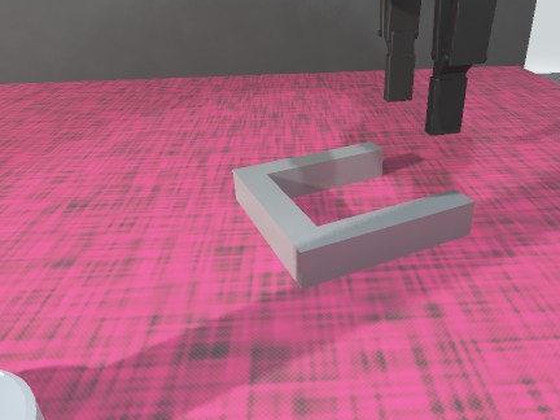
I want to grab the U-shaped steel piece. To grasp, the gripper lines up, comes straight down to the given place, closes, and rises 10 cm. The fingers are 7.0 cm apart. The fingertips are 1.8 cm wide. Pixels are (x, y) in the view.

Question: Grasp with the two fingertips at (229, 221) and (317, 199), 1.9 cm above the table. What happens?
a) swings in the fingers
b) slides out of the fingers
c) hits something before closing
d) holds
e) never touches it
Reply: b
